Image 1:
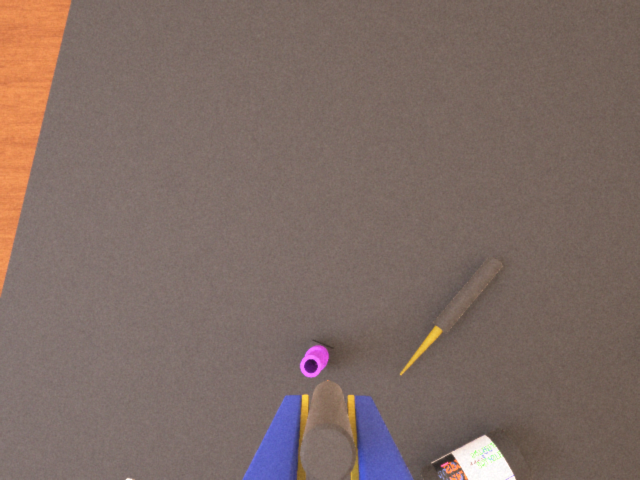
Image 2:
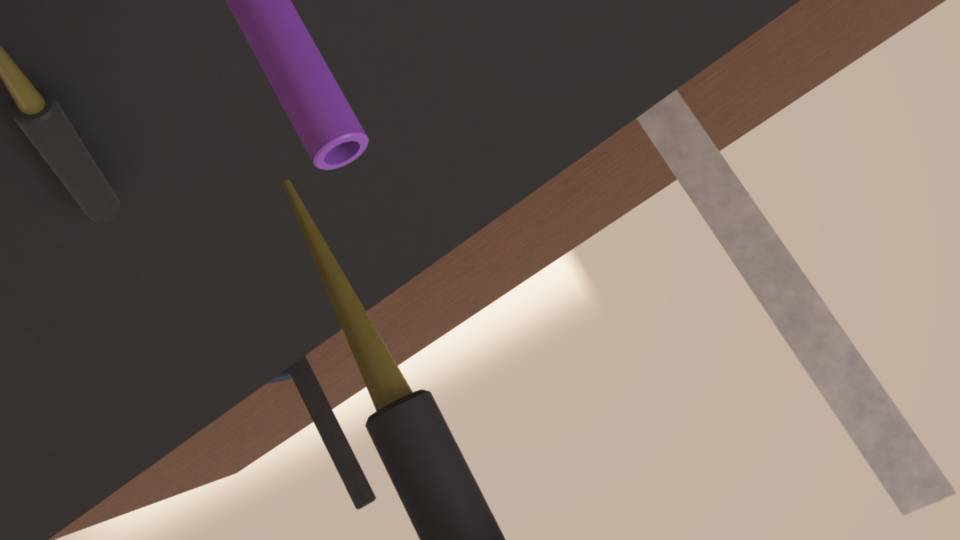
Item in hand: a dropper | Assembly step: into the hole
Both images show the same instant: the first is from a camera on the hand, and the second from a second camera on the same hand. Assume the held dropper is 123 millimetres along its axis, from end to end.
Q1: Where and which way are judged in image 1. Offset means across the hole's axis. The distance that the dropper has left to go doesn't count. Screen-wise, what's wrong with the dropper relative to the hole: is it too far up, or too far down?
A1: It's too far down on the screen.
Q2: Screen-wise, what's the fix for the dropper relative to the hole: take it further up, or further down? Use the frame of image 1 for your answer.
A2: Take it further up on the screen.
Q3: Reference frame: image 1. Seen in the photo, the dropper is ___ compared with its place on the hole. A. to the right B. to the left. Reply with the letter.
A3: A
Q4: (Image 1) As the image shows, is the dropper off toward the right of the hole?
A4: Yes
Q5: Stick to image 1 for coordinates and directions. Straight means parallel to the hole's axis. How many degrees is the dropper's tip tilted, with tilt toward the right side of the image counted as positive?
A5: -1.5°
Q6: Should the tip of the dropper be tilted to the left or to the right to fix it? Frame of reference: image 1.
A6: The tip should be tilted to the right.
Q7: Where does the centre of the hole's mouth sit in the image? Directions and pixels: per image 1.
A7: [310, 366]
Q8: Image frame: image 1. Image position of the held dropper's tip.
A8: [328, 381]
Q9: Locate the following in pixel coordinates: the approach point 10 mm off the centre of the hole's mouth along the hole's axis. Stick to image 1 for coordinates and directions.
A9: [309, 367]
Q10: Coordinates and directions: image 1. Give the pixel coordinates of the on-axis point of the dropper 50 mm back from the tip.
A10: [328, 397]
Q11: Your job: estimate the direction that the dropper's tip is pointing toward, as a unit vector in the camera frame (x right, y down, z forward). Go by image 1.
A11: [0.02, 0.23, 0.97]
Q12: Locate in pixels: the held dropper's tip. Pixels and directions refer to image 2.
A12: [286, 181]
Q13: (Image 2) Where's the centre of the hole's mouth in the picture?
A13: [342, 153]
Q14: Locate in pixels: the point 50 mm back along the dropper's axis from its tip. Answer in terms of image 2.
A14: [400, 414]
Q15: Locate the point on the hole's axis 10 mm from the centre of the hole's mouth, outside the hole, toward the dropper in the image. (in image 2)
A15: [364, 194]
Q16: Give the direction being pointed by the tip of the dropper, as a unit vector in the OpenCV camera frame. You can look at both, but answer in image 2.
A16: [-0.47, -0.86, 0.21]
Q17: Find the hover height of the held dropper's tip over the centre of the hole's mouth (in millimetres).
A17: 1.0 mm
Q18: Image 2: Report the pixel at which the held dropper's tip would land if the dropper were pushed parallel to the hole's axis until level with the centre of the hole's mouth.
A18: [283, 177]
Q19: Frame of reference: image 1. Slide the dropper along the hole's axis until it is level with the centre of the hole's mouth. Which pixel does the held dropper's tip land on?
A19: [328, 381]
